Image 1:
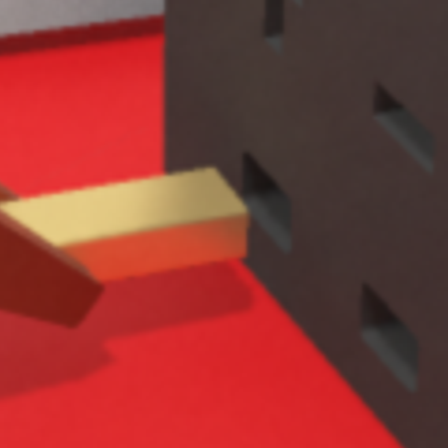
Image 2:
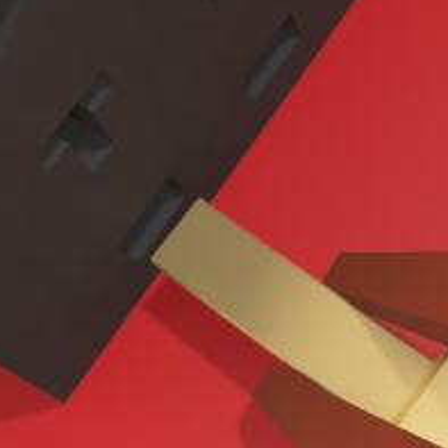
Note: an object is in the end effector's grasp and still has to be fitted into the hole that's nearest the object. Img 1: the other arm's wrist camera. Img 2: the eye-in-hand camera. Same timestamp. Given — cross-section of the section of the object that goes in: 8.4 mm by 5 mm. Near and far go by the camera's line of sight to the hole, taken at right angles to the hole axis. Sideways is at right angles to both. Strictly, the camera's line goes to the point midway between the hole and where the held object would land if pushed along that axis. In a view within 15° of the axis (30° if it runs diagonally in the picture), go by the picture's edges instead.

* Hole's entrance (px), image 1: (266, 202)
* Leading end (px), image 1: (228, 212)
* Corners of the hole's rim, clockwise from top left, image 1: (243, 146), (292, 200), (289, 258), (241, 203)
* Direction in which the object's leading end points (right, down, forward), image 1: [0.93, -0.16, 0.33]
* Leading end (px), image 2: (182, 236)
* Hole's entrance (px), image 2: (152, 220)
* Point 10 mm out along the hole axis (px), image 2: (228, 267)
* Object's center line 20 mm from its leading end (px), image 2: (333, 344)
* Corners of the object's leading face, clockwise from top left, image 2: (200, 196), (214, 212), (165, 274), (149, 260)
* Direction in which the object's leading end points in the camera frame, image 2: [-0.77, -0.43, 0.48]
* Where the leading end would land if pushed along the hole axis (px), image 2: (153, 217)
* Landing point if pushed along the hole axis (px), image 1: (267, 201)

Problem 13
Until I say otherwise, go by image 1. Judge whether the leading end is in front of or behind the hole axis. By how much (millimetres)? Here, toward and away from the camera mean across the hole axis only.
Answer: In front, 0.3 mm

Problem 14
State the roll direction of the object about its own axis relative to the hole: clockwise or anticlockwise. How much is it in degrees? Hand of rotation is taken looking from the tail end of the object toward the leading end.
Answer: Anticlockwise, 3 degrees
